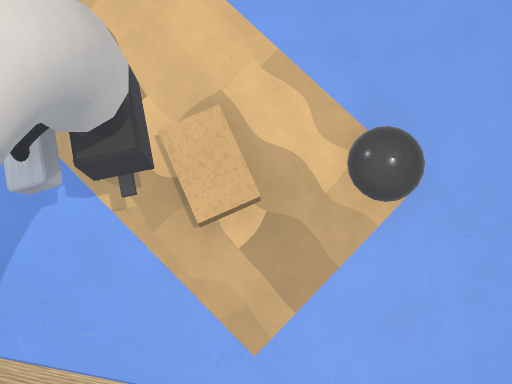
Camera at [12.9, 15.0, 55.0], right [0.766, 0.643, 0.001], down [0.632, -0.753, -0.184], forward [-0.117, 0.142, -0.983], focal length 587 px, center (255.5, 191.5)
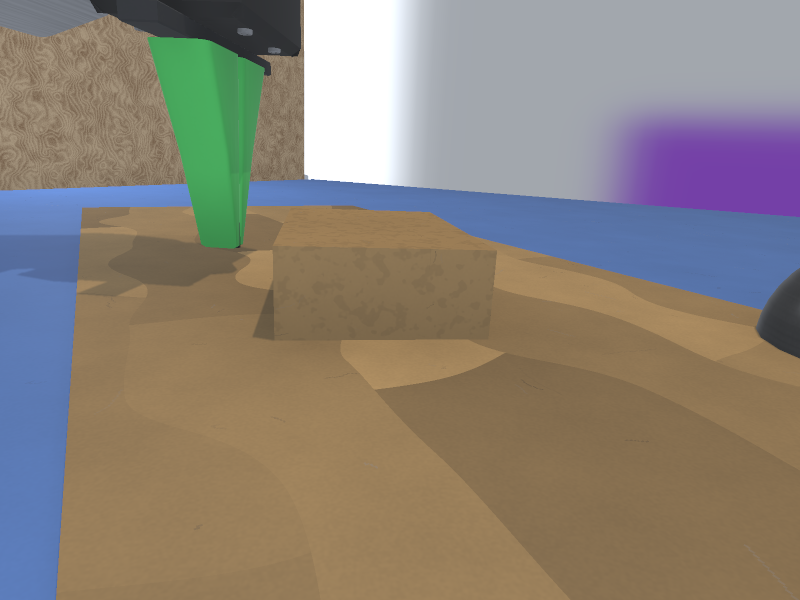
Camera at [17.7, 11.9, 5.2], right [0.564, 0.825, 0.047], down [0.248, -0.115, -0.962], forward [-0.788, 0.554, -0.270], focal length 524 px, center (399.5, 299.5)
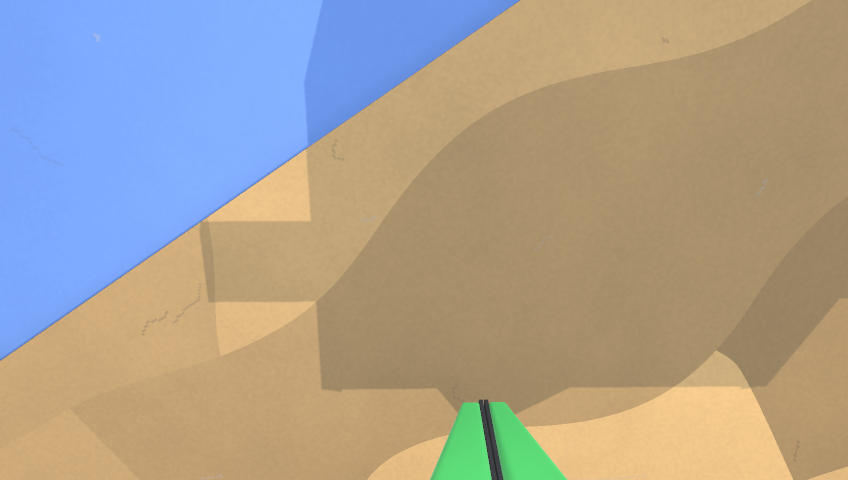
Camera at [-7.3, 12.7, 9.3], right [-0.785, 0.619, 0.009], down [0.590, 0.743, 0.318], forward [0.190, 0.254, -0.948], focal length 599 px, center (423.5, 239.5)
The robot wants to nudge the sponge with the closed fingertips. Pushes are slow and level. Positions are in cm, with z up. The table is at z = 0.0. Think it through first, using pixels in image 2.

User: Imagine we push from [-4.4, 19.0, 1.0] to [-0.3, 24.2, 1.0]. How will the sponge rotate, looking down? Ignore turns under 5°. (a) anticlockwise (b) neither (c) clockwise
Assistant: Center of mass: [370, 260]
Path: [241, 246] to [394, 255]
Looking along the push, its line passes 3.0 cm left of the center of mass.
Pushing on the left turns it clockwise.
Answer: c
